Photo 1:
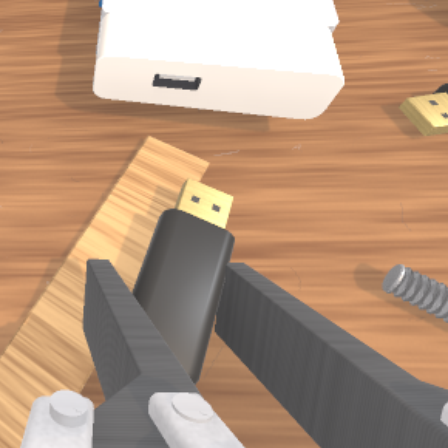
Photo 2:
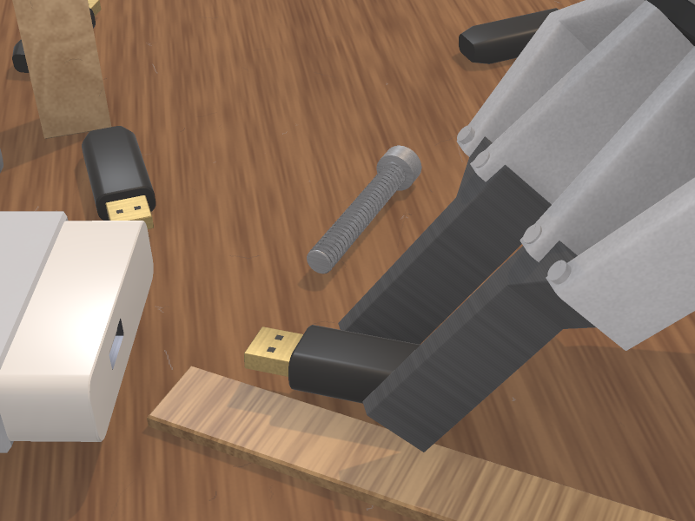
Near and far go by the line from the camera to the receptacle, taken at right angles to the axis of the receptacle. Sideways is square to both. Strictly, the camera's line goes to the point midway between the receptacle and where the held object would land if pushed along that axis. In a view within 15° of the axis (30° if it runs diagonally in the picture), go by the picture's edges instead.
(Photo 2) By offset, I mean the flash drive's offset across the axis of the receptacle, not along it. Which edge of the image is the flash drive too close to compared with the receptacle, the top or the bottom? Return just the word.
bottom

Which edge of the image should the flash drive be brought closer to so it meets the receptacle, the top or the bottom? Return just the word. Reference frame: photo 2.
top

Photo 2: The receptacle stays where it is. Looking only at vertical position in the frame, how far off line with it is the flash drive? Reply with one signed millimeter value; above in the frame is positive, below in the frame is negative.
-0.7 mm

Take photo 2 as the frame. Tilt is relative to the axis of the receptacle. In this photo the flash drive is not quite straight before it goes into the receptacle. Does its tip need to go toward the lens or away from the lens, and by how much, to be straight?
Toward the lens, 11°

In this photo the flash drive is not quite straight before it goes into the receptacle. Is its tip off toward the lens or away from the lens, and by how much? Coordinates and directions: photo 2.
Away from the lens, 11°

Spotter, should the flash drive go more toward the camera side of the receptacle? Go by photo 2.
Yes

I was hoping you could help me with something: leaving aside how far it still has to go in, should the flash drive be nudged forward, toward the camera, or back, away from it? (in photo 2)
forward

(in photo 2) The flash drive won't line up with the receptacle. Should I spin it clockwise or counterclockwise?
Spin it 7° counterclockwise.

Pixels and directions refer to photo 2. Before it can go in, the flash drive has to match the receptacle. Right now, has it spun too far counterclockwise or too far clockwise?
clockwise

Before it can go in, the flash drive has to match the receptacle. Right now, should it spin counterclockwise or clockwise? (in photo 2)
counterclockwise

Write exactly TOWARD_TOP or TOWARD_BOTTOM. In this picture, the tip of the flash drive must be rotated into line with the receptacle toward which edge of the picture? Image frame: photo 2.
TOWARD_BOTTOM
